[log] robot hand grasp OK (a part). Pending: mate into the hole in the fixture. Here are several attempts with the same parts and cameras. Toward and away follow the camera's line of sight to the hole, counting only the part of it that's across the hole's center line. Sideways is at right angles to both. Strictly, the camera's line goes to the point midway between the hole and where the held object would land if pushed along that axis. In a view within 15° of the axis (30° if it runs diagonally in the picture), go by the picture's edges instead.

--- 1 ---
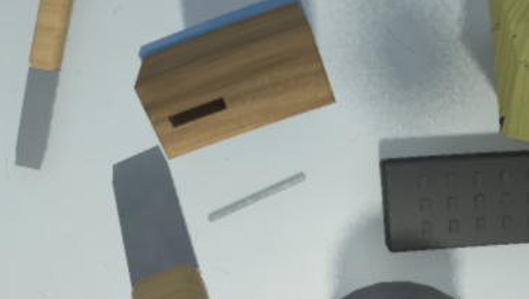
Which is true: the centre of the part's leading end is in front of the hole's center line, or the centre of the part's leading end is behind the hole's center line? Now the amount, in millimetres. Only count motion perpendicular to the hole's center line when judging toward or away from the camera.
behind, 7.8 mm
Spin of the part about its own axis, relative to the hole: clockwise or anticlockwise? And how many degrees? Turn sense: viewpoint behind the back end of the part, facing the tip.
clockwise, 1 deg
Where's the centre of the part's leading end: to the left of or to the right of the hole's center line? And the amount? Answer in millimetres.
left, 13.9 mm
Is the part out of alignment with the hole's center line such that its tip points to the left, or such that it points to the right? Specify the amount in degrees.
left, 14 deg
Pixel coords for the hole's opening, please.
[197, 112]
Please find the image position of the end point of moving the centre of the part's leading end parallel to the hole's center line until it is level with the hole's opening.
[141, 132]

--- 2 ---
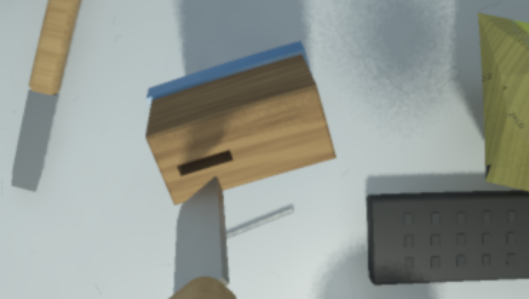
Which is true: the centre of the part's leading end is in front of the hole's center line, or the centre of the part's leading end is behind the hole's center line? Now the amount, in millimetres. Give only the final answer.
behind, 1.5 mm
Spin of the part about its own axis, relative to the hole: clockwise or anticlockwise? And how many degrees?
anticlockwise, 25 deg
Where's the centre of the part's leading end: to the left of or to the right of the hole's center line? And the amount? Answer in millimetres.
left, 1.5 mm
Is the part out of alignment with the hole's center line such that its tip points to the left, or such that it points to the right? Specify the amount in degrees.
0 deg
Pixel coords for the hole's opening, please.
[205, 163]
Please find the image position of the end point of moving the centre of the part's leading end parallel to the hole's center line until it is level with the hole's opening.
[199, 167]

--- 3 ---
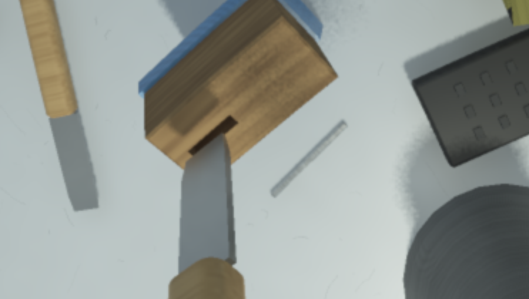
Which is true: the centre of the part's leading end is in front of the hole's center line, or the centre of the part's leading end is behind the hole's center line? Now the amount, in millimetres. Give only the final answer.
in front, 3.0 mm
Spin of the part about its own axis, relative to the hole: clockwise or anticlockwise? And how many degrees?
0 deg
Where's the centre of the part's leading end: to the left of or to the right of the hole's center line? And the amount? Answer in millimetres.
left, 2.4 mm
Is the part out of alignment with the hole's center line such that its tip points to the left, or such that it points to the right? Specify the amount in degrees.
right, 5 deg
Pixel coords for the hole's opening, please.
[212, 137]
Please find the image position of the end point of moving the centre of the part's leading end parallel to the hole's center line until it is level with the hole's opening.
[202, 128]

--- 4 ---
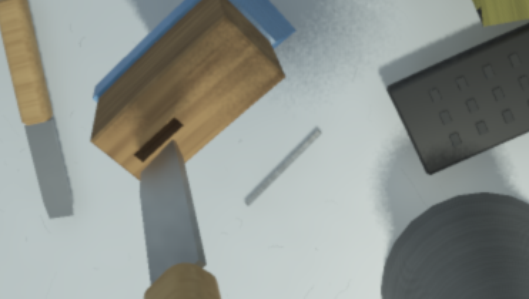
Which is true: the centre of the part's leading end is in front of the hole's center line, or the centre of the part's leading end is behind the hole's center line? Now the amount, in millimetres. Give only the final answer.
behind, 0.2 mm
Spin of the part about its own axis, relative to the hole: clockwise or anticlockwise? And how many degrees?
anticlockwise, 5 deg
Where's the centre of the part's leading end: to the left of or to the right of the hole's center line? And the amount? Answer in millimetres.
left, 0.1 mm
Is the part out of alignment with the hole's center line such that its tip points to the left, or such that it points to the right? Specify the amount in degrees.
left, 5 deg
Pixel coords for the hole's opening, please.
[158, 140]
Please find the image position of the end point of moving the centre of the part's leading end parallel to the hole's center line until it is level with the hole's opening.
[158, 140]

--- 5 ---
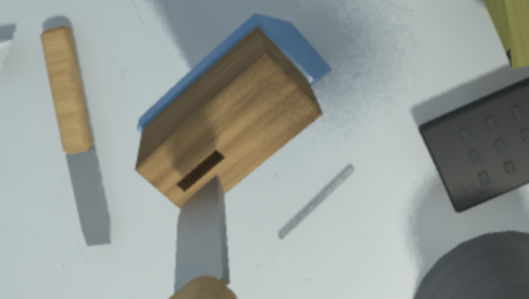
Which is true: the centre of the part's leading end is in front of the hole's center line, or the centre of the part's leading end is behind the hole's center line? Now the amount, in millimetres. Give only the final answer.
0.0 mm
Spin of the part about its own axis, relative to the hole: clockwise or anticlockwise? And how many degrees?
0 deg
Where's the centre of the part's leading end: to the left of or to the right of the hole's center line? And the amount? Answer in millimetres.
0.0 mm
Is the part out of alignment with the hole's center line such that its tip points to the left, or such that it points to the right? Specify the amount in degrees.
0 deg
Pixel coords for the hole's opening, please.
[200, 171]
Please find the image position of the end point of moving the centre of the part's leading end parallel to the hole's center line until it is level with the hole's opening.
[200, 171]

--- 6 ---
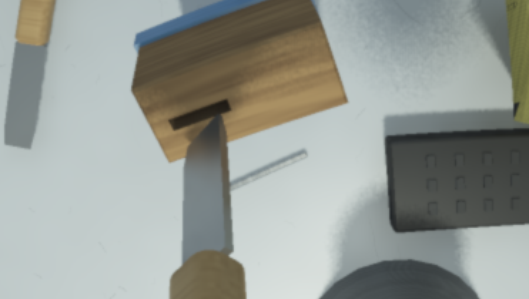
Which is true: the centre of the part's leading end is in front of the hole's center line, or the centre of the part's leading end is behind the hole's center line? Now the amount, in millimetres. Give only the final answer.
behind, 3.1 mm
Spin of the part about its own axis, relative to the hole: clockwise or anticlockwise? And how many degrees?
anticlockwise, 31 deg
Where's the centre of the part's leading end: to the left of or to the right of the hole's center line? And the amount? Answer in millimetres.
right, 1.0 mm
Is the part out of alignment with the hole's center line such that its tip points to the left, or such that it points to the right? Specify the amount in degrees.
0 deg
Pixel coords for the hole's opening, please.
[200, 115]
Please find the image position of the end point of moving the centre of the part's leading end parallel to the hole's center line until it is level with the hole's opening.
[204, 126]

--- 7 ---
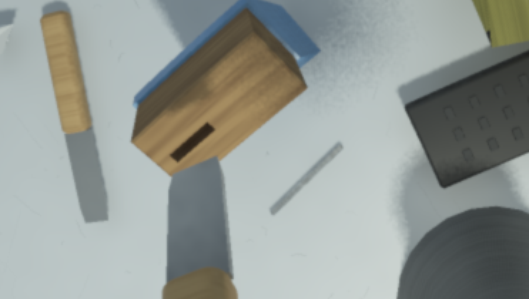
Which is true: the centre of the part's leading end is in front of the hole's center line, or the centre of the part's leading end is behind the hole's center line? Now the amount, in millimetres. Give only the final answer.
in front, 5.3 mm
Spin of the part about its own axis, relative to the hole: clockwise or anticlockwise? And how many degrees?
clockwise, 18 deg
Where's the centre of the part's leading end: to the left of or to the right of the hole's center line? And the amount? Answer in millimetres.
right, 0.9 mm
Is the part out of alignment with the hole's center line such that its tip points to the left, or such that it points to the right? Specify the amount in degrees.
left, 1 deg
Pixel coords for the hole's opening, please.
[192, 142]
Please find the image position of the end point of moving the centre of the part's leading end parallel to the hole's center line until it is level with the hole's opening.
[195, 125]

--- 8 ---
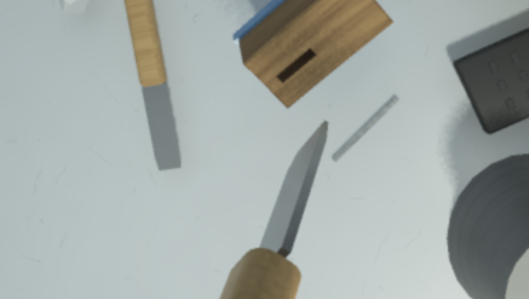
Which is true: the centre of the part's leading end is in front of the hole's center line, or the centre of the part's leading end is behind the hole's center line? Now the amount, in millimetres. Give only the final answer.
in front, 6.4 mm
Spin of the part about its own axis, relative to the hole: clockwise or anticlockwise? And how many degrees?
anticlockwise, 17 deg
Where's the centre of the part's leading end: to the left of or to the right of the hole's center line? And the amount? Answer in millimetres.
left, 3.2 mm
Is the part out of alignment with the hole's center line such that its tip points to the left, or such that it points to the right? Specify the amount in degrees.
right, 21 deg
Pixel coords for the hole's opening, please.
[296, 65]
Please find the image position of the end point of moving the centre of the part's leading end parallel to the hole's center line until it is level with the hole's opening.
[280, 52]
